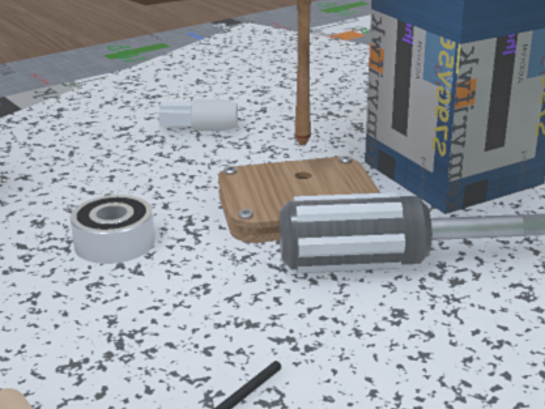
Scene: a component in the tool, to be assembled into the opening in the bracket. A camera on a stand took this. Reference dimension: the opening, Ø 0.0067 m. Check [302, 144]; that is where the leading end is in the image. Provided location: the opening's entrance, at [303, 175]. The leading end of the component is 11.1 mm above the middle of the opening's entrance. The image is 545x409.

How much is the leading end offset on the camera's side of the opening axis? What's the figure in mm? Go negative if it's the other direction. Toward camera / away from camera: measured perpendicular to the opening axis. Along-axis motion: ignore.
-5.0

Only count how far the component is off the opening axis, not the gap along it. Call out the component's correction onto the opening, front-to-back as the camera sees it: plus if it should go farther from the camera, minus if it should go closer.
-5.0 mm

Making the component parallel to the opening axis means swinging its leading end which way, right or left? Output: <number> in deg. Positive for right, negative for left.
0

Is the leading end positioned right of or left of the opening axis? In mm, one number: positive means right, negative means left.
-0.3
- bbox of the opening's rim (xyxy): [294, 171, 311, 179]
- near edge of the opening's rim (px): [303, 179]
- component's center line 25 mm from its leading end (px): [303, 84]
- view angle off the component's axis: 66 degrees
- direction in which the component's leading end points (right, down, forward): [-0.01, 0.90, 0.44]
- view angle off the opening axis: 64 degrees
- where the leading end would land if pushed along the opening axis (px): [302, 169]
